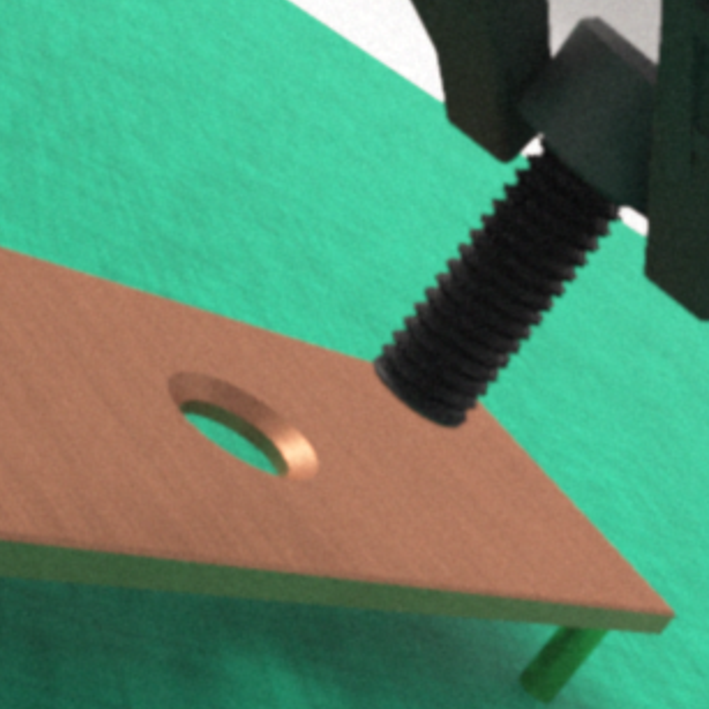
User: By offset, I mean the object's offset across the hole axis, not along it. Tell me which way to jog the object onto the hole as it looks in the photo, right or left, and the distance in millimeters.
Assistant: Left, 11 millimeters
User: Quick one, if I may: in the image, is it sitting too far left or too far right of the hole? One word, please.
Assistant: right
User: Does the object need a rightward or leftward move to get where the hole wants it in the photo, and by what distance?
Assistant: Leftward, 11 mm
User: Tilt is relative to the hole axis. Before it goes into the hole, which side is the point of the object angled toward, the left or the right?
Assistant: It's angled toward the left.
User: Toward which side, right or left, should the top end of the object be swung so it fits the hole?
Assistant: left
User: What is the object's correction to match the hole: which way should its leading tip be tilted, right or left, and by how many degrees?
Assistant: Right, 2 degrees
